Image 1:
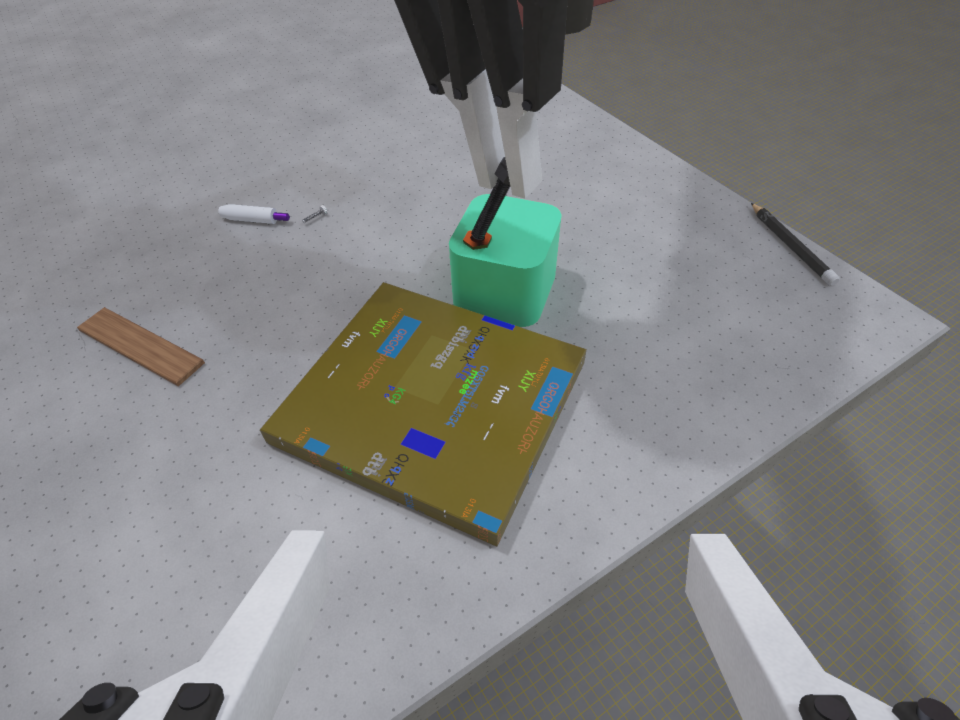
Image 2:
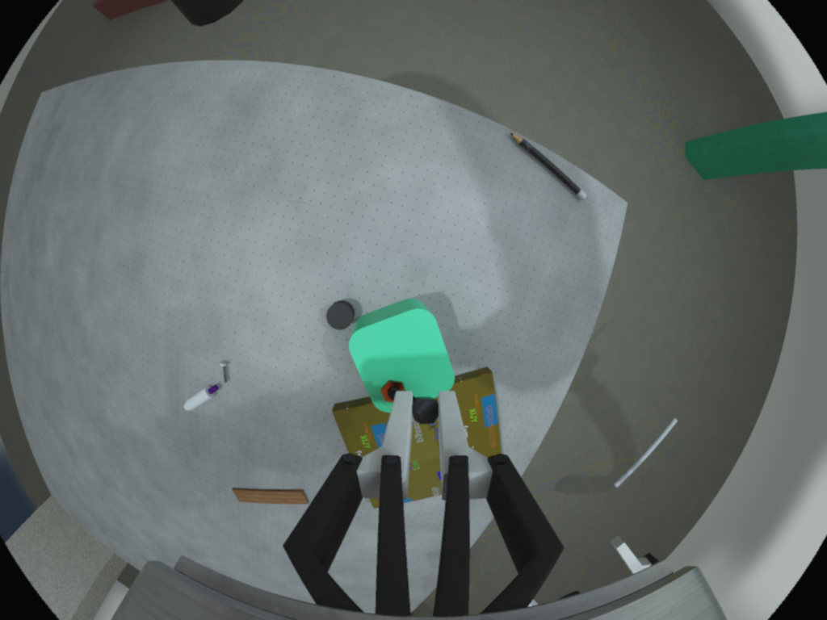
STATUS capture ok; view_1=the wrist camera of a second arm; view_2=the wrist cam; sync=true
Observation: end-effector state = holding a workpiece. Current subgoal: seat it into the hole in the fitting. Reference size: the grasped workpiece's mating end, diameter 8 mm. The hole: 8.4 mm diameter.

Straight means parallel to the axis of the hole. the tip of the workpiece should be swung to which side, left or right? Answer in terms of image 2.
right
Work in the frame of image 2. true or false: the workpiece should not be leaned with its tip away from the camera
true
